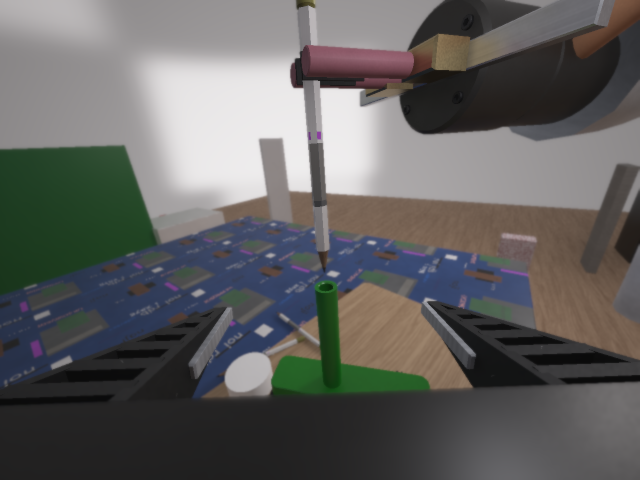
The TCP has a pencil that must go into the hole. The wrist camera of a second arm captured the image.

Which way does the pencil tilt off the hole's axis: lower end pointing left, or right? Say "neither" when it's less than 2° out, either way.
neither
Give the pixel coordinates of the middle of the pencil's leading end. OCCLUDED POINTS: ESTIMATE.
(324, 272)
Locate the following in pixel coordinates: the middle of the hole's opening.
(325, 286)
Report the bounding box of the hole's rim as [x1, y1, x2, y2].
[318, 282, 333, 290]
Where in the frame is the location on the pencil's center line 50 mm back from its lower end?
(318, 181)
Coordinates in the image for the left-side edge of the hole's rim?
(318, 287)
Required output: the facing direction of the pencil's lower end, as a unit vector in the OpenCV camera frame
[0.07, 0.93, 0.37]
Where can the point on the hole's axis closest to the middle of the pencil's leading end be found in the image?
(324, 273)
